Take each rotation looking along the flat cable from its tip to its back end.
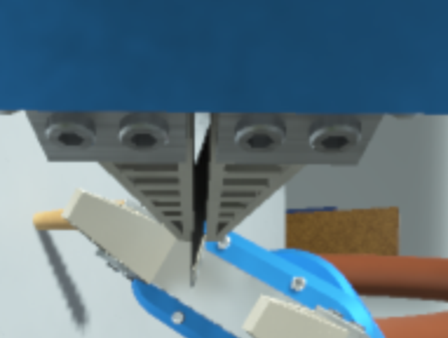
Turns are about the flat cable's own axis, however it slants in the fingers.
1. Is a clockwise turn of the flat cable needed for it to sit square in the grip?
yes

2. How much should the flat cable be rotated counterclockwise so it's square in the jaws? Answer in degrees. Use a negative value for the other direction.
-15
